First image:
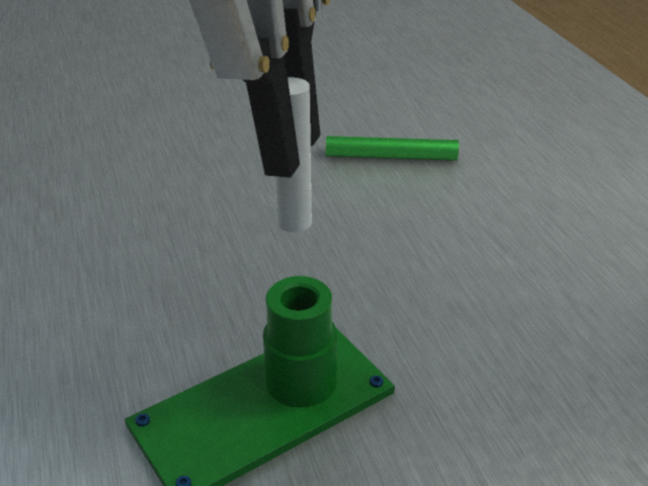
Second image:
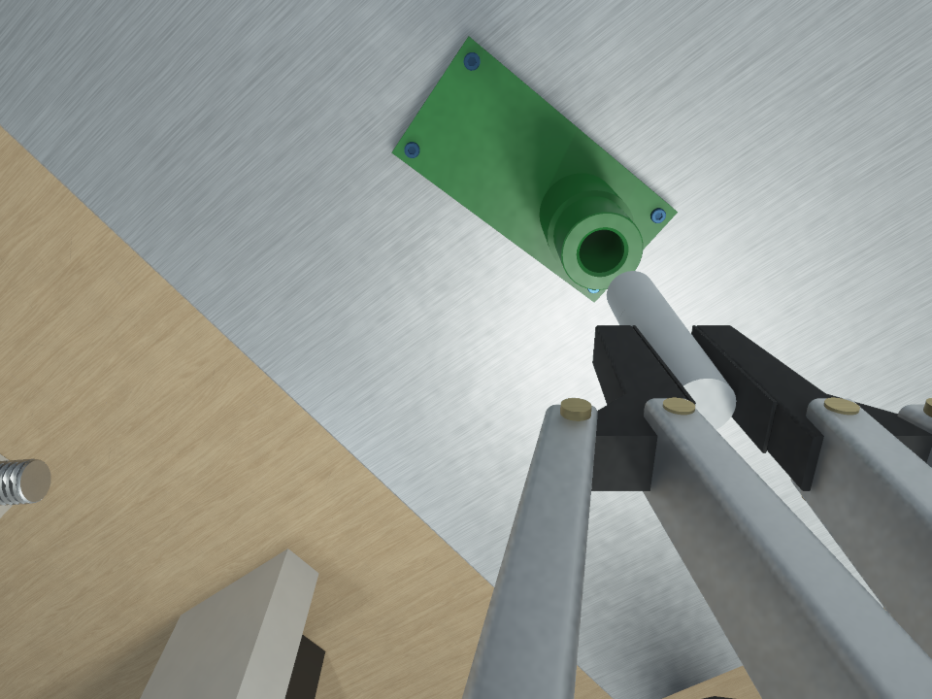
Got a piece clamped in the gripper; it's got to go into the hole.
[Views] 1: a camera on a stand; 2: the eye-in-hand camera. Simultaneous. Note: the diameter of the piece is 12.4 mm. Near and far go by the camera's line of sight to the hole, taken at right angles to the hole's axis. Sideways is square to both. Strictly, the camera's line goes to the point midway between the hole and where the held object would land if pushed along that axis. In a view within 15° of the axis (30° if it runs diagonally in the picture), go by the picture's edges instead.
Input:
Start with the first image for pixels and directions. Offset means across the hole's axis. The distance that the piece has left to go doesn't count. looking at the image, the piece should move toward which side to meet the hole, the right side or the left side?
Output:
the right side

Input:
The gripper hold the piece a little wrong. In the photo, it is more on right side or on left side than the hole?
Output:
Left side
